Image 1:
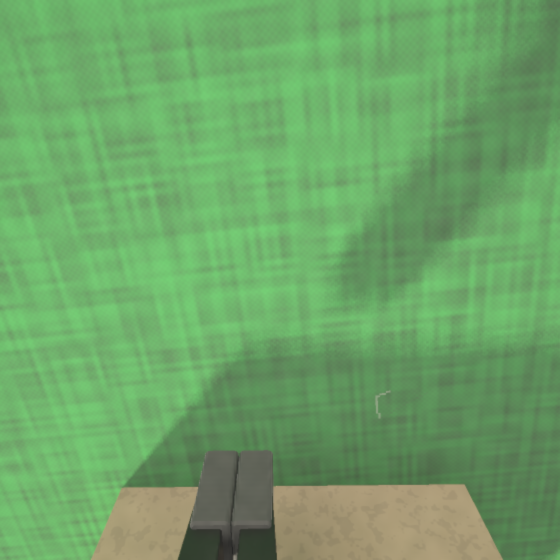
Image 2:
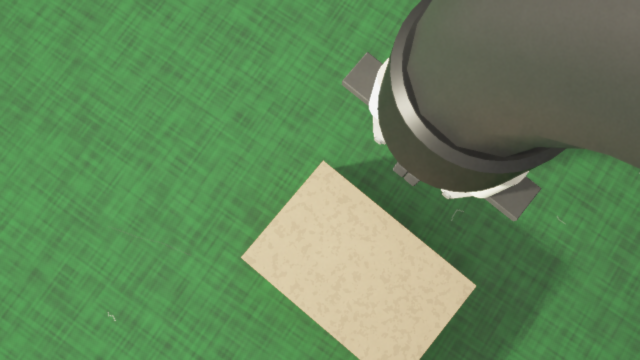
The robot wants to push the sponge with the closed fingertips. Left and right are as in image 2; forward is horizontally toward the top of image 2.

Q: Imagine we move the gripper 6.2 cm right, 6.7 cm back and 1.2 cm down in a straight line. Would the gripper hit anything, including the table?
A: No.
